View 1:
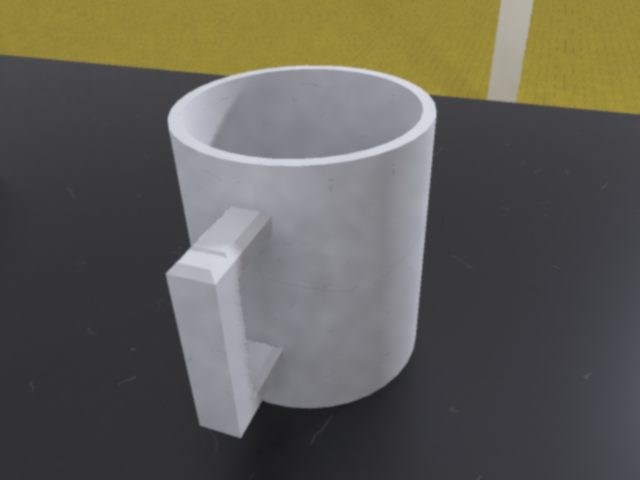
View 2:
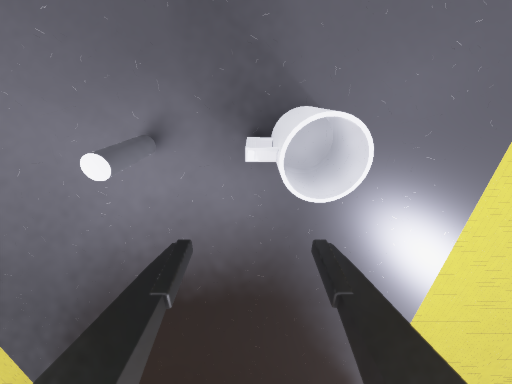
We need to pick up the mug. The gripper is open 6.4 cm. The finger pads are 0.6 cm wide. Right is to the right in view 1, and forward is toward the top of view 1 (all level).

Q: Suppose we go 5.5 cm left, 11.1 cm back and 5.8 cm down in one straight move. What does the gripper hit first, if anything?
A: Nothing
